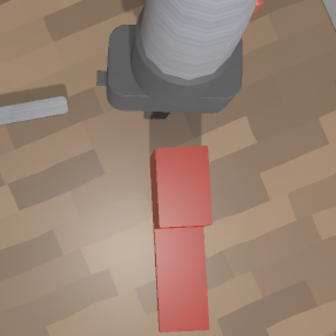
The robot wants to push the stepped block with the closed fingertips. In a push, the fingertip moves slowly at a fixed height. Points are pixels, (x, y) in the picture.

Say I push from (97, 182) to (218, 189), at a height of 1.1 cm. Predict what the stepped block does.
It slides, and turns clockwise by about 50° (seen from above).
